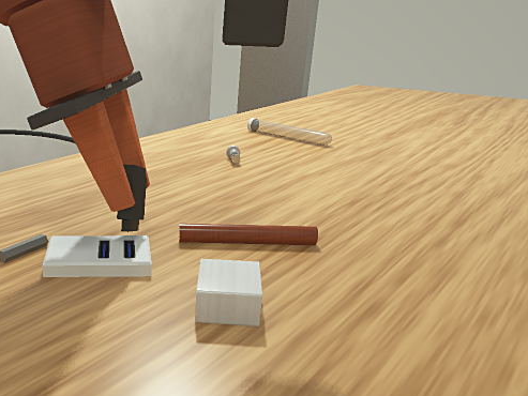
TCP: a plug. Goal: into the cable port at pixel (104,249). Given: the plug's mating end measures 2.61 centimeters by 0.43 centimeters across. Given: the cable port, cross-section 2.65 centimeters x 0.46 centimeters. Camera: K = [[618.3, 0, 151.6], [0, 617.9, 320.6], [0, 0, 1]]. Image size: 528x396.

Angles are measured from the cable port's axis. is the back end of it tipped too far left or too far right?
right

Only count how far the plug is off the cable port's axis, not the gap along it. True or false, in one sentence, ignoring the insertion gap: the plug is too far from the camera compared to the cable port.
True, it is too far from the camera.

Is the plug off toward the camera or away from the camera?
away from the camera

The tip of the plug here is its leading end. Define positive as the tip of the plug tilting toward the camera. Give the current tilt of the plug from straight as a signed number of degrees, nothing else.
17

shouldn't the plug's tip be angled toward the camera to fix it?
no

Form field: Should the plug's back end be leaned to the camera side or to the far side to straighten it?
The back end should be leaned 17° to the camera side.

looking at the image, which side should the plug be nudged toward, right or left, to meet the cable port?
left

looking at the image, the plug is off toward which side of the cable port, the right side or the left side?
the right side
